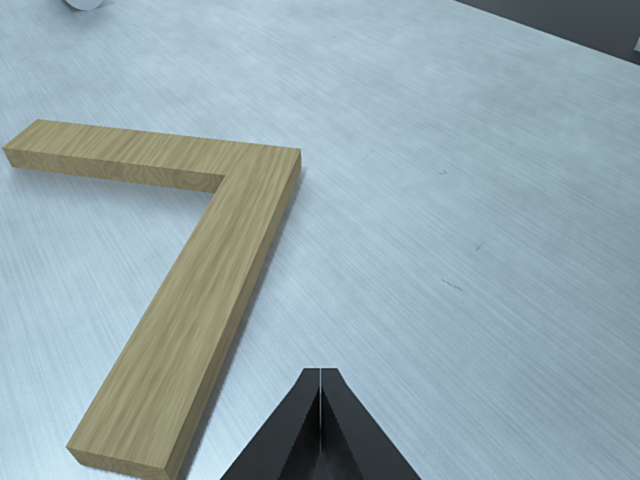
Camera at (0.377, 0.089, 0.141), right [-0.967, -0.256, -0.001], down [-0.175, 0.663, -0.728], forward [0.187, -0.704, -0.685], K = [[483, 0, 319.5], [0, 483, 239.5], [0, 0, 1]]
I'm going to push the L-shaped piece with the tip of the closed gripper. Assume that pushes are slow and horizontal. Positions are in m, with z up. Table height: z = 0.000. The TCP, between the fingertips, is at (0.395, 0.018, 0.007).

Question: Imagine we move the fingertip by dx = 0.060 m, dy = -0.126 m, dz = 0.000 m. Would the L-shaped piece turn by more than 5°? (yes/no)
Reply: yes

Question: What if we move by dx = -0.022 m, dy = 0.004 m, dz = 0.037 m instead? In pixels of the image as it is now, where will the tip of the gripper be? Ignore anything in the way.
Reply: (407, 354)

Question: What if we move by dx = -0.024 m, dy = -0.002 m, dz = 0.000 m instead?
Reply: (401, 409)

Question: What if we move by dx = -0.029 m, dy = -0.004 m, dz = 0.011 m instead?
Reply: (426, 388)

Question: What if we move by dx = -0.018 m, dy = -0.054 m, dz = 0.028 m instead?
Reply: (415, 223)

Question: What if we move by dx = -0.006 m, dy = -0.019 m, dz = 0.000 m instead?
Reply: (352, 349)
